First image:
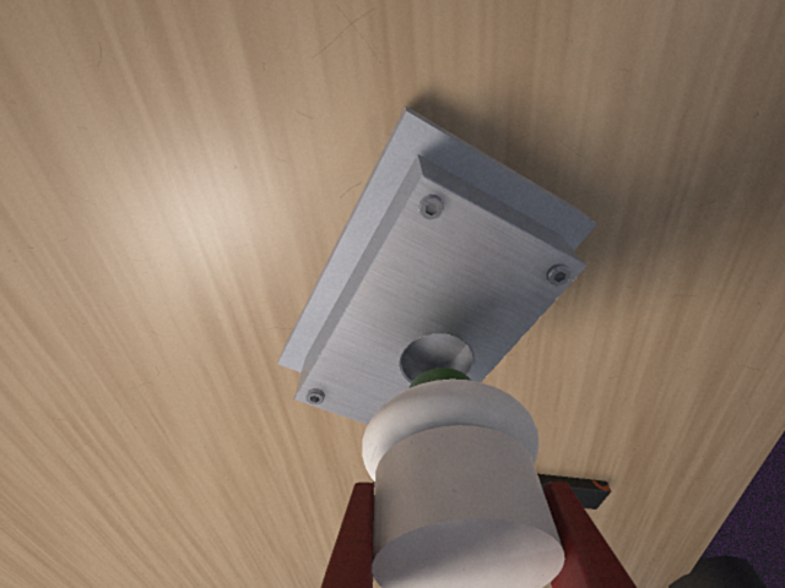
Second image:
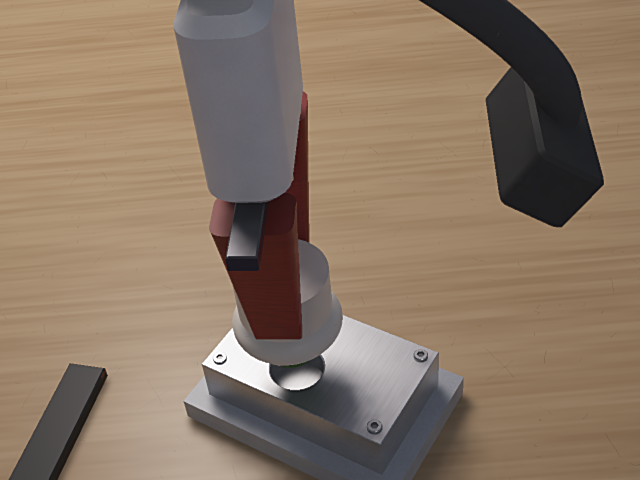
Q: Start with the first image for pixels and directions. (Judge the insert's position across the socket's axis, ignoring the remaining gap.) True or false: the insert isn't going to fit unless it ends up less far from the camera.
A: True
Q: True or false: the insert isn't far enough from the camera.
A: False
